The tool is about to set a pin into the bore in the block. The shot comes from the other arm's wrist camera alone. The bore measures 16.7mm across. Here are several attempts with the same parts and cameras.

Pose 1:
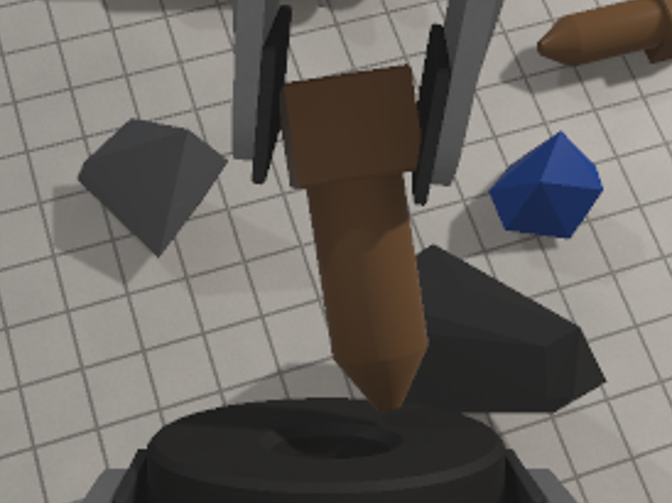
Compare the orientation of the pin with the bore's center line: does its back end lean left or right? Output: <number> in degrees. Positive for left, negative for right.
8.5
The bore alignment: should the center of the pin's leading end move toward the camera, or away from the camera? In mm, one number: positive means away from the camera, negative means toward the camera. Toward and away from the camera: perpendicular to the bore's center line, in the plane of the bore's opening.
-8
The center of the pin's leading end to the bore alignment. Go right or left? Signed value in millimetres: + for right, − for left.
-8
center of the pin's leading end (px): (388, 406)

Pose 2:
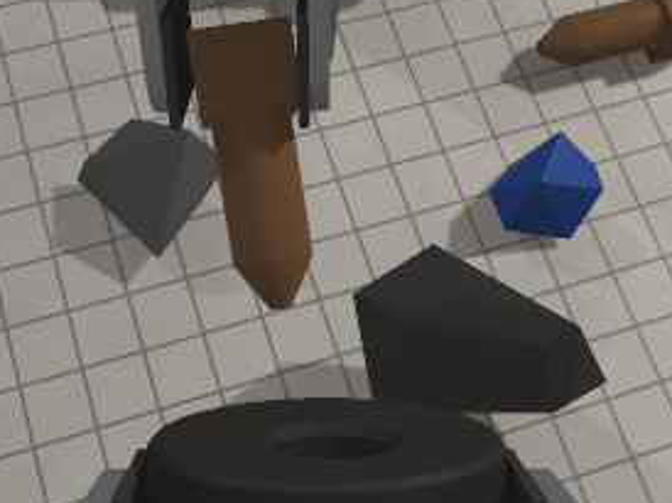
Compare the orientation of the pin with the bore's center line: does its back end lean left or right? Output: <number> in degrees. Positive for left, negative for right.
8.5
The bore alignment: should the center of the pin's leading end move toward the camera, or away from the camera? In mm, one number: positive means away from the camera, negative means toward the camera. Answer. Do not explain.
-33
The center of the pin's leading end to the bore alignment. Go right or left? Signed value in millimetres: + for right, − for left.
7
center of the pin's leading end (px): (281, 308)

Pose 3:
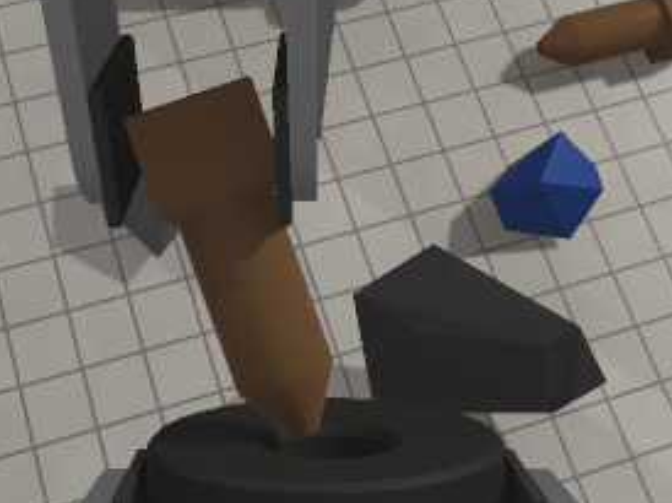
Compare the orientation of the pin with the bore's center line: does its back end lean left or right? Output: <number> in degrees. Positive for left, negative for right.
19.0
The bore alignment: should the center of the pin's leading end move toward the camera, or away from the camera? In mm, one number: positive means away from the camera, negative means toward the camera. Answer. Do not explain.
0
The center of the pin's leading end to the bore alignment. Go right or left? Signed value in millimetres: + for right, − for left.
3
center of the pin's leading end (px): (305, 433)

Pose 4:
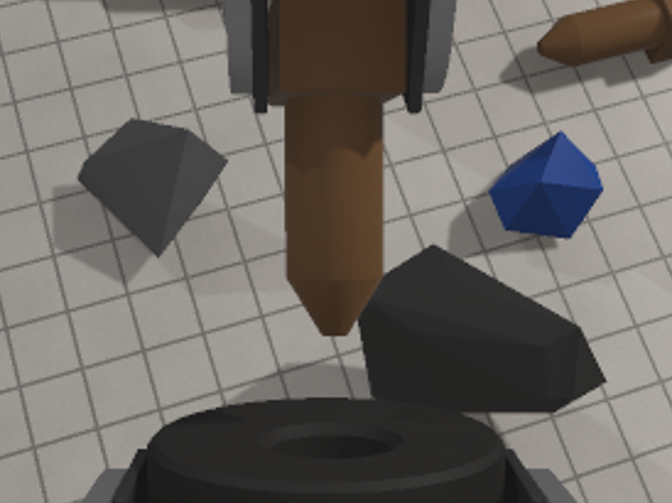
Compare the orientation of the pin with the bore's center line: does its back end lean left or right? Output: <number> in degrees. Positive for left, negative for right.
0.0
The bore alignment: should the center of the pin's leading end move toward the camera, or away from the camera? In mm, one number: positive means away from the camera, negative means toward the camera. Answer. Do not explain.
-7
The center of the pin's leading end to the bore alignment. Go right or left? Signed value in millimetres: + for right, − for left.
-1
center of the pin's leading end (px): (334, 334)

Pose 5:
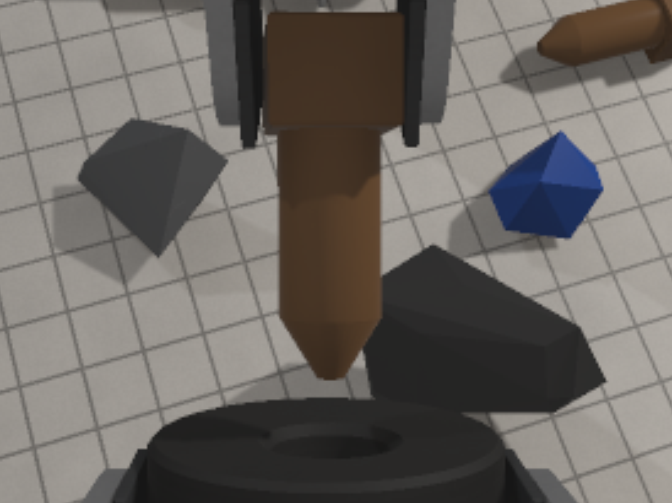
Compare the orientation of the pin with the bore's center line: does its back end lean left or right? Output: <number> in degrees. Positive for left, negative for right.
0.0
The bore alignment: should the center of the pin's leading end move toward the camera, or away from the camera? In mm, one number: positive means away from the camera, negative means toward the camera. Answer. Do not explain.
0
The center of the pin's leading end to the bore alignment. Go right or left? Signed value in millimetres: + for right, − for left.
0
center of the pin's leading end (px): (330, 377)

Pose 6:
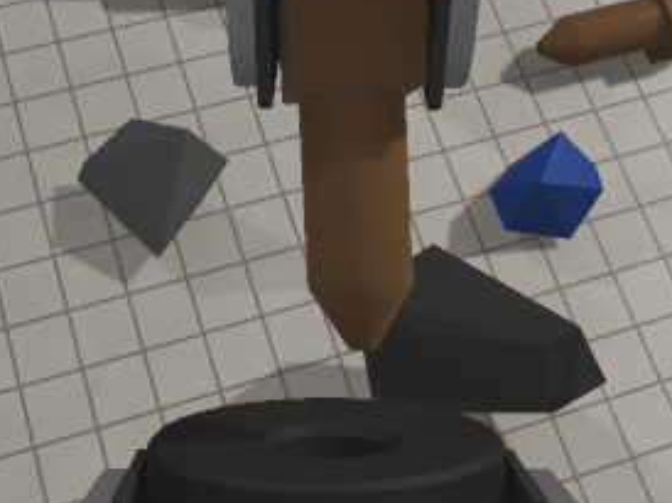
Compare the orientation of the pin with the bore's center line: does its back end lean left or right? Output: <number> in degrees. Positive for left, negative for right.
2.5
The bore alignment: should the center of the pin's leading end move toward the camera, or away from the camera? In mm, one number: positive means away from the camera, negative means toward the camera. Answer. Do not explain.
3
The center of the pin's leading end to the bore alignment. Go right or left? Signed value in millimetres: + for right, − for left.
-4
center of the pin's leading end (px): (362, 348)

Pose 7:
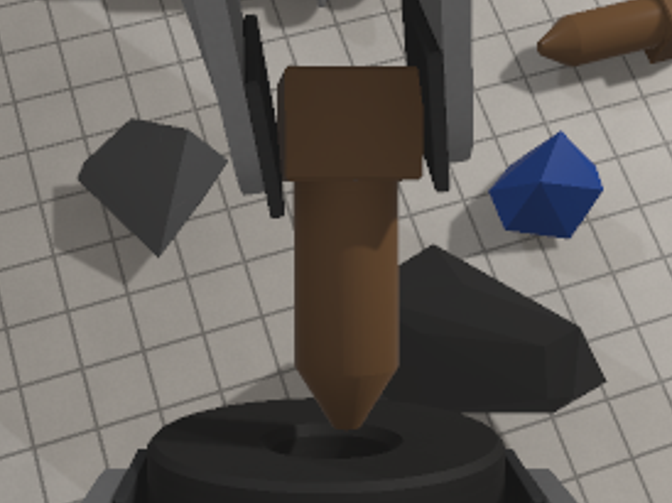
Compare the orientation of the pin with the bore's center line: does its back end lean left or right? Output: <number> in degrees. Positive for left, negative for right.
0.0
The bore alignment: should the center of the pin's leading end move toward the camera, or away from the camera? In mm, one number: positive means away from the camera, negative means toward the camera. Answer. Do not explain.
1
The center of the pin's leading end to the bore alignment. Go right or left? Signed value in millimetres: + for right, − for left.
-2
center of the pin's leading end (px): (346, 426)

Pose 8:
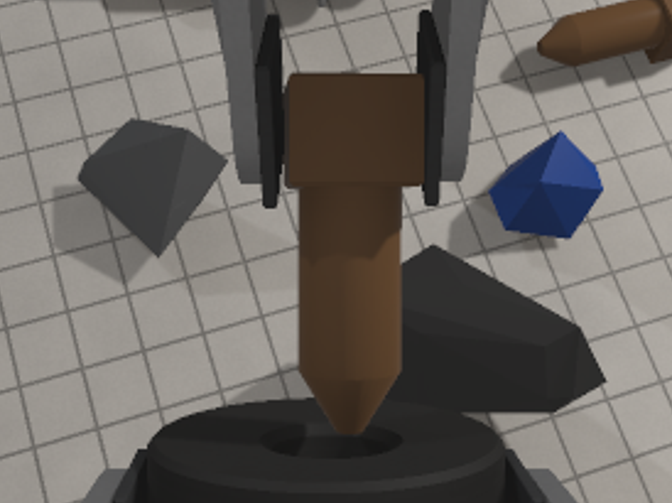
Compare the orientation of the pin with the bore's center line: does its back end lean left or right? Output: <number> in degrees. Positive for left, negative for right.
-0.3
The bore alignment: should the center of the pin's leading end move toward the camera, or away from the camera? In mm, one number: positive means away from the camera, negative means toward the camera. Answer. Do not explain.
0
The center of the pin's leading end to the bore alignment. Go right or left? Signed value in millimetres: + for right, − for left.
-3
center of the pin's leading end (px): (349, 430)
